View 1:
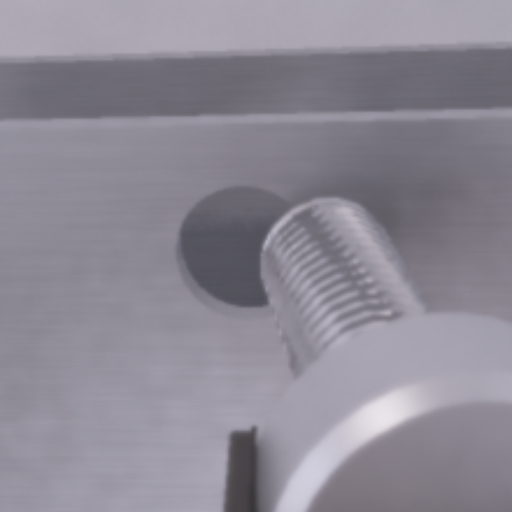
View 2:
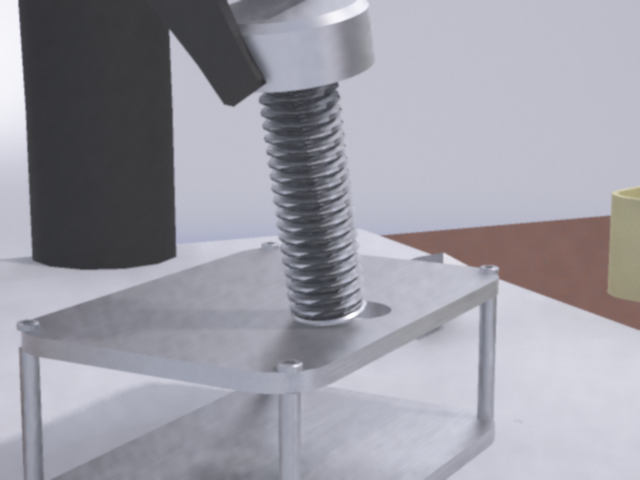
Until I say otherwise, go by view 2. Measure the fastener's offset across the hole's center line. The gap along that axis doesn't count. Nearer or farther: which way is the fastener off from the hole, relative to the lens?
Nearer
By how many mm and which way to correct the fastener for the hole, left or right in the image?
5.6 mm right
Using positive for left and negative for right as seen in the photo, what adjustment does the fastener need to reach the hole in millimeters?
-5.6 mm
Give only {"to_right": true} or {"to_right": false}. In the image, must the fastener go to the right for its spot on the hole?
{"to_right": true}
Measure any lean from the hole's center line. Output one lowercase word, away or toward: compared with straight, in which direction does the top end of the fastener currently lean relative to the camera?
toward
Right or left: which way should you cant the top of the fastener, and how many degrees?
Right, 7 degrees
